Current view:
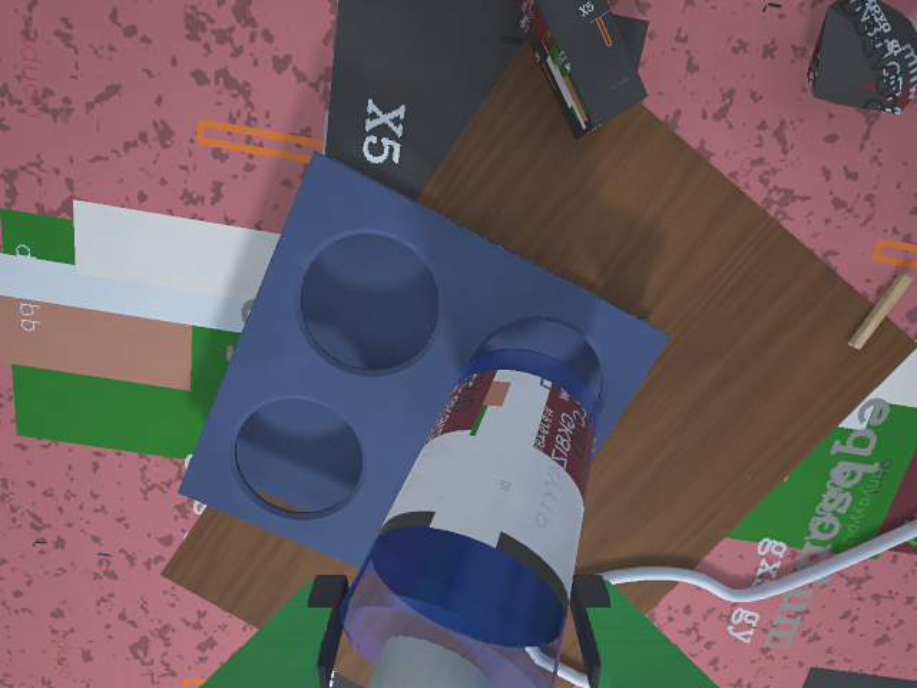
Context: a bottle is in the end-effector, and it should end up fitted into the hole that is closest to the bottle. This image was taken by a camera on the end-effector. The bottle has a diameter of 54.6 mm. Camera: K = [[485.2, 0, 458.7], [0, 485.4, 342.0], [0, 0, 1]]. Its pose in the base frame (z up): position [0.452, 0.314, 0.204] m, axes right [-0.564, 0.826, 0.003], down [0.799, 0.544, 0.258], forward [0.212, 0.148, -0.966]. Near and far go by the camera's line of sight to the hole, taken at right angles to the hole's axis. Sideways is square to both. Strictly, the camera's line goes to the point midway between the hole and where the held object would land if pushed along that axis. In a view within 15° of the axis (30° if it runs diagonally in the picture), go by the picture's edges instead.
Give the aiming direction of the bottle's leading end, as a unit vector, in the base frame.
[-0.48, 0.07, -0.87]
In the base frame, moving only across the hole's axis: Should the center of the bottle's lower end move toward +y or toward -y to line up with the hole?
+y
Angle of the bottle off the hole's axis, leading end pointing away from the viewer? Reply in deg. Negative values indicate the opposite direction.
-13
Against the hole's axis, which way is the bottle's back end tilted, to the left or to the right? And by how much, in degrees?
left, 26°
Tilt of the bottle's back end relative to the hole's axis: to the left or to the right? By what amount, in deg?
left, 26°
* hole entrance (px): (536, 386)
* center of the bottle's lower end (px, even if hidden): (526, 403)
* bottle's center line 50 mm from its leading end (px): (489, 511)
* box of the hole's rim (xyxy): [469, 321, 603, 447]
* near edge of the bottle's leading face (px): (497, 351)
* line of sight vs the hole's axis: 22°
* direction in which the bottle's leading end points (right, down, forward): [0.33, -0.57, 0.75]
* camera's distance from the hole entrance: 20.6 cm
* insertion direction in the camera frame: [0.00, -0.26, 0.97]
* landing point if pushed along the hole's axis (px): (520, 388)
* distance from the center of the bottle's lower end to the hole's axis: 6.5 mm
